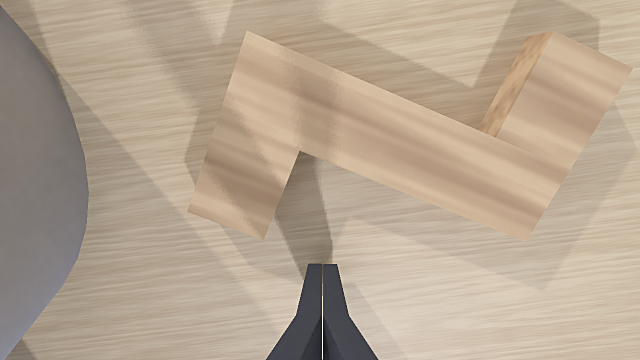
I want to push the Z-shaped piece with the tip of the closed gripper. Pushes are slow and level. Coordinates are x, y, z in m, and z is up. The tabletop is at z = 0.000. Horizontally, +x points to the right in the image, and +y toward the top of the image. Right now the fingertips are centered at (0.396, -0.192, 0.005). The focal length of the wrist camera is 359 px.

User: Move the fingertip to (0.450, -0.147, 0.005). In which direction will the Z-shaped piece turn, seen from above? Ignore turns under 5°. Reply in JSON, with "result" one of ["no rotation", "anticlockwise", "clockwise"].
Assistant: {"result": "anticlockwise"}

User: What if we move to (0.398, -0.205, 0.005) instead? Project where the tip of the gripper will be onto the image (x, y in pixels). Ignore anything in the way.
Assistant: (328, 318)
